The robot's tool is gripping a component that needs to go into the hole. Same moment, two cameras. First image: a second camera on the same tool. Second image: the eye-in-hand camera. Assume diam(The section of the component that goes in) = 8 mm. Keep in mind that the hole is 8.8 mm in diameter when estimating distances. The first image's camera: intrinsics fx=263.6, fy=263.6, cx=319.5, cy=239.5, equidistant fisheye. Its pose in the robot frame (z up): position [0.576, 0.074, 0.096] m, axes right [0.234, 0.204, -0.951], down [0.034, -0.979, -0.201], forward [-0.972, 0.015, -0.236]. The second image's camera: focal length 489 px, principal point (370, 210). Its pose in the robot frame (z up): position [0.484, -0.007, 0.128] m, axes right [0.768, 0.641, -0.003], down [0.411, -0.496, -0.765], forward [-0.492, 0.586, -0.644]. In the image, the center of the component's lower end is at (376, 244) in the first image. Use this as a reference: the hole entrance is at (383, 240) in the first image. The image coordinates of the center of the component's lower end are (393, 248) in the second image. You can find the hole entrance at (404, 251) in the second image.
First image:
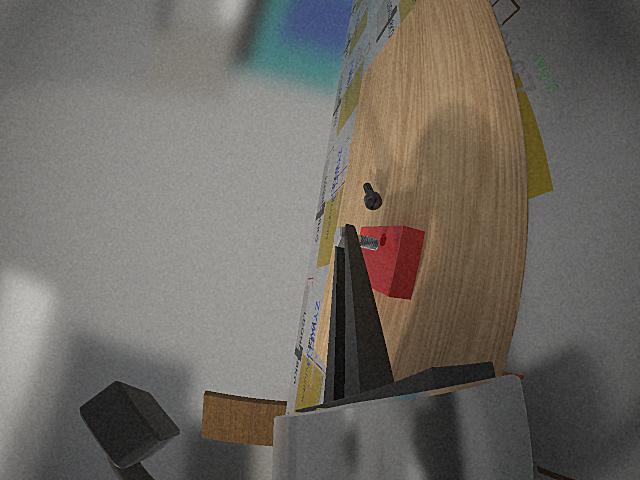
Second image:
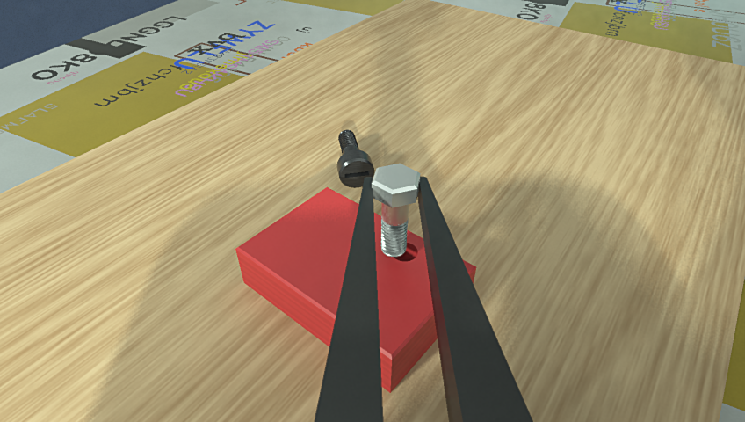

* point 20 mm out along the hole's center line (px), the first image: (355, 233)
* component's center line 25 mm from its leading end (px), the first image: (341, 236)
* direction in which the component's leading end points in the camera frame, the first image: [0.95, 0.20, 0.24]
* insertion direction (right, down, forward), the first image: [0.95, 0.20, 0.24]
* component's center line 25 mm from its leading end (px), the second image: (396, 184)
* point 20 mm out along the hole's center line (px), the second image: (407, 203)
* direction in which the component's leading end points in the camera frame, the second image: [0.00, 0.77, 0.64]
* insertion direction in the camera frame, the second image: [0.00, 0.77, 0.64]
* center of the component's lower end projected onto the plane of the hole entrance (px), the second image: (393, 256)
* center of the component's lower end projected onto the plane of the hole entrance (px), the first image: (381, 245)

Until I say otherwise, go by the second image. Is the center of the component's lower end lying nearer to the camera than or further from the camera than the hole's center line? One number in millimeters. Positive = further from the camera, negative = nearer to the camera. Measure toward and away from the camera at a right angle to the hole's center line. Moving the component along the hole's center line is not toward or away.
-2

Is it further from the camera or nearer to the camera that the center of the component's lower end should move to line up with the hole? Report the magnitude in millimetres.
further, 2 mm

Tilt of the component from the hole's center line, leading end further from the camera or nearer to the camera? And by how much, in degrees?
0 degrees

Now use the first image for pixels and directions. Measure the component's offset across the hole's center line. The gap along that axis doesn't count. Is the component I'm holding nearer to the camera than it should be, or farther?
It's farther than it should be.

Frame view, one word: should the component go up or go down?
up

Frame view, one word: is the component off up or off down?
down
